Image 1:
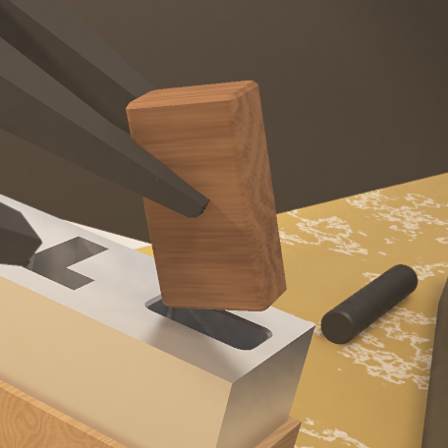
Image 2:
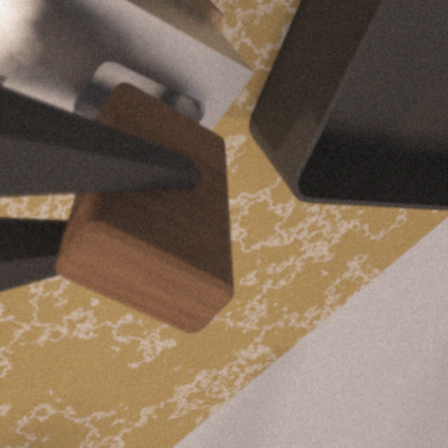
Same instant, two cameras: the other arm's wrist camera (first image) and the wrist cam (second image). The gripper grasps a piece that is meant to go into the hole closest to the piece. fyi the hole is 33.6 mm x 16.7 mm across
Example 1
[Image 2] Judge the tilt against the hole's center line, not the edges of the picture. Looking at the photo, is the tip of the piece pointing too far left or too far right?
It's pointing too far right.

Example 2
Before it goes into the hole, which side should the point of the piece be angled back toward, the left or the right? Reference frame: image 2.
It should be angled back toward the left.

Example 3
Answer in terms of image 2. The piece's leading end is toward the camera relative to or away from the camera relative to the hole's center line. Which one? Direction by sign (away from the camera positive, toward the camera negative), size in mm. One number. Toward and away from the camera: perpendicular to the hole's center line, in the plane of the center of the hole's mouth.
3.1

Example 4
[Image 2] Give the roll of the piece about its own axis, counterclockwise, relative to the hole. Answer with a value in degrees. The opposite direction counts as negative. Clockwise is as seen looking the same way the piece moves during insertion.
2.5

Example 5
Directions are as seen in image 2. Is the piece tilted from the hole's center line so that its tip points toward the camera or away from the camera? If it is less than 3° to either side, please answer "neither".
Away
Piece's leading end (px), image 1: (224, 299)
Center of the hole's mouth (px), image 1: (208, 319)
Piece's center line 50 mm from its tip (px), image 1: (195, 125)
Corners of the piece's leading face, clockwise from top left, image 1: (165, 307), (187, 288), (285, 291), (264, 311)
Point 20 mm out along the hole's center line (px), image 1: (223, 255)
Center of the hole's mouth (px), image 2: (142, 110)
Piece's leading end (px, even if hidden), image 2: (161, 131)
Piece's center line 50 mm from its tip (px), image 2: (149, 255)
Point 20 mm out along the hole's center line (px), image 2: (165, 153)
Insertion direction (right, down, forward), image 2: [-0.37, -0.63, 0.68]
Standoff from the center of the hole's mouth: 7.8 mm
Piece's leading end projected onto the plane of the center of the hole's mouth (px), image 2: (152, 115)
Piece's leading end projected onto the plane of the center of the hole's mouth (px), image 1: (218, 323)

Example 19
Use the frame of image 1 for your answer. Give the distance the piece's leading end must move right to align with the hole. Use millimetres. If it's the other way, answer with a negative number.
-3.2

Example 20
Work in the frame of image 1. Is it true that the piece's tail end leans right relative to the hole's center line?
No

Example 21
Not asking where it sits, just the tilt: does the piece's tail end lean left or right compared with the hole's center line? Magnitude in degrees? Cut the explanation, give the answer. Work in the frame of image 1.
Left, 21.0°
